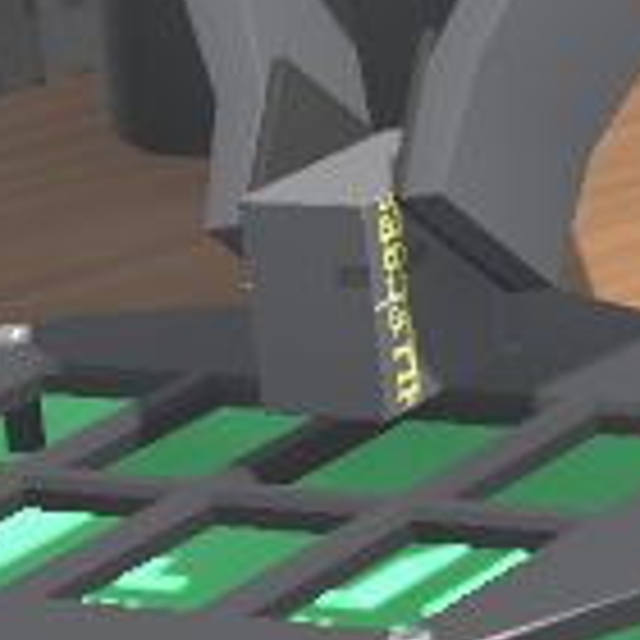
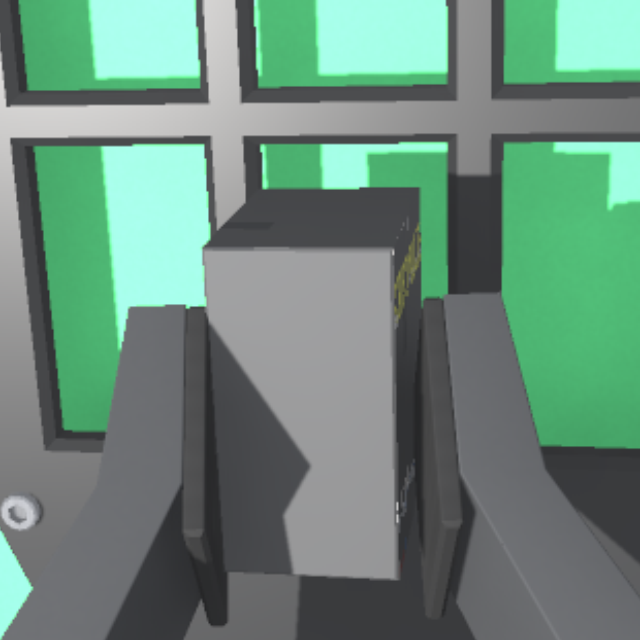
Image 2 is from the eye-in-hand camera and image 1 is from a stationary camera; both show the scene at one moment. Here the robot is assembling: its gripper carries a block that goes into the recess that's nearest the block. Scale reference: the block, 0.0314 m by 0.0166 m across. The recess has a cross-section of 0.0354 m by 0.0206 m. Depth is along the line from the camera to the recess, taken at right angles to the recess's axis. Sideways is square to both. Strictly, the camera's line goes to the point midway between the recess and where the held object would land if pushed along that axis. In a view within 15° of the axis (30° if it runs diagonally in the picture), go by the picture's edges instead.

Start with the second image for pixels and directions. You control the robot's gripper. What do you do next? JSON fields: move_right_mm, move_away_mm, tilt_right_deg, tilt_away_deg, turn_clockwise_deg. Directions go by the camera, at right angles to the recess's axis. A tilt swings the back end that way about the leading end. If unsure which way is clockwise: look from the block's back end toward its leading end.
{"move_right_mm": -0.4, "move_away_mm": -1.0, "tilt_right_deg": 0, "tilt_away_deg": 0, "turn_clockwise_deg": 0}

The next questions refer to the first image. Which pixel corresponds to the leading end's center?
[397, 379]

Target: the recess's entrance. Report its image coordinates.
[398, 438]

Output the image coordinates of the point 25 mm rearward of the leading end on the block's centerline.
[374, 166]

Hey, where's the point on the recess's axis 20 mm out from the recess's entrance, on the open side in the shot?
[380, 270]

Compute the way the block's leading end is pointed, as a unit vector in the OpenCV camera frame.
[0.10, 0.93, 0.36]

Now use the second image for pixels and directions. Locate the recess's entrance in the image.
[353, 305]

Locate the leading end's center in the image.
[343, 332]

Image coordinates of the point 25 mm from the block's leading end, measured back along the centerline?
[303, 419]

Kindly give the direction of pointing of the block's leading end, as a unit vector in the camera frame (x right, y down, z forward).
[0.17, -0.33, 0.93]

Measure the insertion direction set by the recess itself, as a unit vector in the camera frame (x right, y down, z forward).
[0.17, -0.33, 0.93]

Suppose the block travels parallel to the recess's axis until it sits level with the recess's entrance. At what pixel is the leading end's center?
[352, 313]

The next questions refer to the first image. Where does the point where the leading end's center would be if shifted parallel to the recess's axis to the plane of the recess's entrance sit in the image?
[403, 436]

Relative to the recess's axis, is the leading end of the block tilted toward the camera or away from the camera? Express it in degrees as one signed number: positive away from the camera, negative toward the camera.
0
